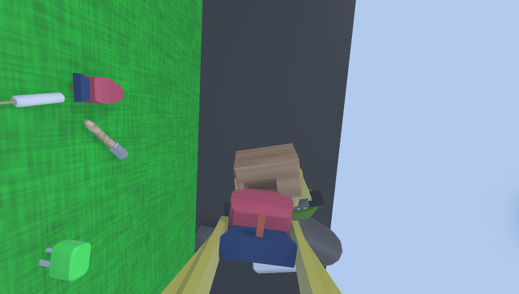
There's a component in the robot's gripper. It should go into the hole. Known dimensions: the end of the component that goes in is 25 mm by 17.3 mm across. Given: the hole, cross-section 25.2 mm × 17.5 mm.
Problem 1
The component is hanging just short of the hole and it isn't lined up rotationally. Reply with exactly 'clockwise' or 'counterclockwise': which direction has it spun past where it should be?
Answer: clockwise

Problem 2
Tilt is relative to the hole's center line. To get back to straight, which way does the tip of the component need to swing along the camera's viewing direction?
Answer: Toward the camera

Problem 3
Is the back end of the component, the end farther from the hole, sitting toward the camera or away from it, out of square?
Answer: Toward the camera

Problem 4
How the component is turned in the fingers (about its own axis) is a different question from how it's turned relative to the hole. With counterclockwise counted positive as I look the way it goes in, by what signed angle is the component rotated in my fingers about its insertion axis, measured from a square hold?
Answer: -4°

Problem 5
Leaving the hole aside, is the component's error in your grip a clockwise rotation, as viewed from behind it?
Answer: Yes

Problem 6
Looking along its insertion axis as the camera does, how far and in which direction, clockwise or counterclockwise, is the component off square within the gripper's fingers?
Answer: It's 4° clockwise off square in the fingers.

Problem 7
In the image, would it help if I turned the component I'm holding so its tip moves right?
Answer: No

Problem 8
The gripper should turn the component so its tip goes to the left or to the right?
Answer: So the tip goes to the left.

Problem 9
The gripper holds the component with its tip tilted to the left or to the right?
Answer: The tip is tilted to the right.

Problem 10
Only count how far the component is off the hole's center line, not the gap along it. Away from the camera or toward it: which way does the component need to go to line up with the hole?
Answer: away
